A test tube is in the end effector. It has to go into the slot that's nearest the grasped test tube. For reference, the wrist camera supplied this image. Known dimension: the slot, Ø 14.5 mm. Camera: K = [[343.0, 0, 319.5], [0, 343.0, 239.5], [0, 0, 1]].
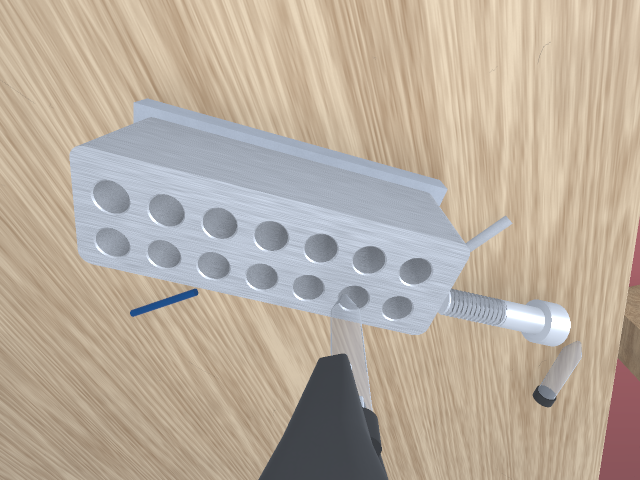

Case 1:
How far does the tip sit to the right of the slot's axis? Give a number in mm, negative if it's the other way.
-4.3

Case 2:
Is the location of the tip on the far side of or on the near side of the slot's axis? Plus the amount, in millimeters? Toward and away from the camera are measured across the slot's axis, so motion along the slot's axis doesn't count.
near side, 4.3 mm

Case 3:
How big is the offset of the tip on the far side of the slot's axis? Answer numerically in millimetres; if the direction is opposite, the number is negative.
-4.3
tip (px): [344, 296]
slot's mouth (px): [353, 298]
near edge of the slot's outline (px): [352, 286]
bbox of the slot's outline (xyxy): [338, 286, 368, 310]
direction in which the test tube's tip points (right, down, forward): [0.02, -0.49, 0.87]
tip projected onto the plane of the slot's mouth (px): [343, 292]
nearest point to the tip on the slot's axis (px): [354, 303]
